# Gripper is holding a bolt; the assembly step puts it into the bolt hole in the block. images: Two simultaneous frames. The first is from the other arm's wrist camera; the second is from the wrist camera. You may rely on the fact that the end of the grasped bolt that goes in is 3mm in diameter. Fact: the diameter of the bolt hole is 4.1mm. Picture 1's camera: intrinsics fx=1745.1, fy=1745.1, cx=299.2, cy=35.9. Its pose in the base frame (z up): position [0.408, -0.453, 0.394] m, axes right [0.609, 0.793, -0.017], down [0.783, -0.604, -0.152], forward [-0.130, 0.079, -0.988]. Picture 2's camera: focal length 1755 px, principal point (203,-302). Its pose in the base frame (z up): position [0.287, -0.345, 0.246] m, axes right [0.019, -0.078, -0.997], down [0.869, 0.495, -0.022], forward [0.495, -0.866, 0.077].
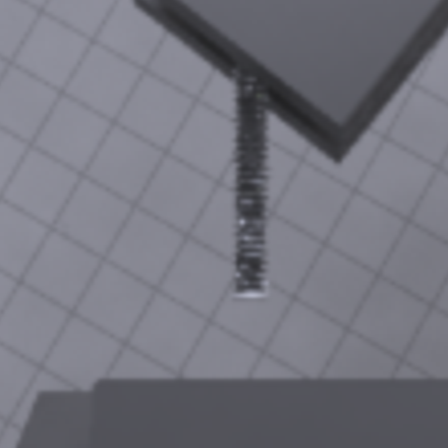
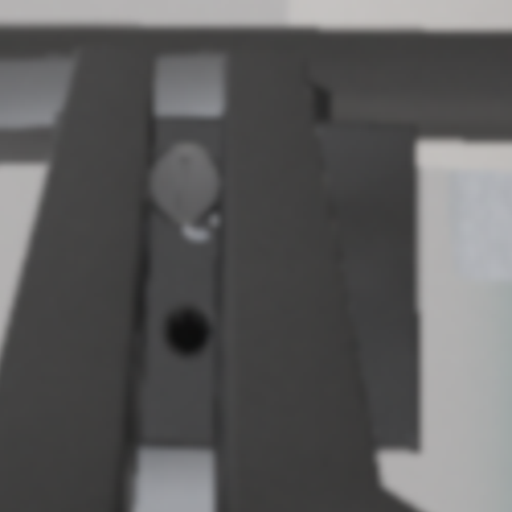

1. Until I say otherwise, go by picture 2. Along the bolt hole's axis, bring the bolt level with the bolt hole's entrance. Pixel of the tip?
(200,230)
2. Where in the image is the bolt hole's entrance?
(189,330)
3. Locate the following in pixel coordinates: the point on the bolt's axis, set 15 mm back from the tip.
(192,201)
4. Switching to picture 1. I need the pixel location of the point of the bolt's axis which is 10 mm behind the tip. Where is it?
(251,170)
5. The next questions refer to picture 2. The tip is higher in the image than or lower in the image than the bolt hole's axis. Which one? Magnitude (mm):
8.6 mm higher
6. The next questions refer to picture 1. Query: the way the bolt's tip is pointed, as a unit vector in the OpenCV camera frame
[0.00, 0.99, -0.17]
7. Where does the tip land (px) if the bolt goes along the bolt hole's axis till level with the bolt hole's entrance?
(249,385)
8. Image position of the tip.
(249,299)
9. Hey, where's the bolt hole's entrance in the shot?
(362,384)
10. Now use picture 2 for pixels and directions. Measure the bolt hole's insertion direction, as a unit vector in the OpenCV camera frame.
[-0.01, 0.39, 0.92]
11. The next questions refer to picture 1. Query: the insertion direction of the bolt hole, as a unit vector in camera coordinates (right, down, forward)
[0.00, 0.97, -0.23]
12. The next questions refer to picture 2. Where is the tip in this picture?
(201,222)
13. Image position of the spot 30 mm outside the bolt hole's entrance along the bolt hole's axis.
(192,307)
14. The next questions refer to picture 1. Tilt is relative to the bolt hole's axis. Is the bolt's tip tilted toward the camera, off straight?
No.
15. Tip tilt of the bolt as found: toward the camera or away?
As found, the tip is tilted 3° away from the camera.
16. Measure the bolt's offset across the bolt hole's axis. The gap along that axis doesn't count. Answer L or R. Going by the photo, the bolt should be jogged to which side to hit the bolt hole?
R
